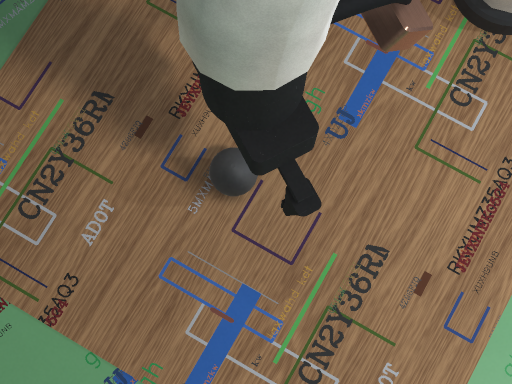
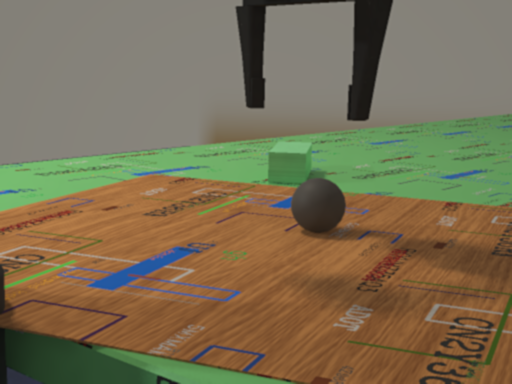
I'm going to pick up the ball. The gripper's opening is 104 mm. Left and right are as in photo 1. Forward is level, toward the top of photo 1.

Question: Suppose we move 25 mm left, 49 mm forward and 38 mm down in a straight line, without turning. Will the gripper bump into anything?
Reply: No.
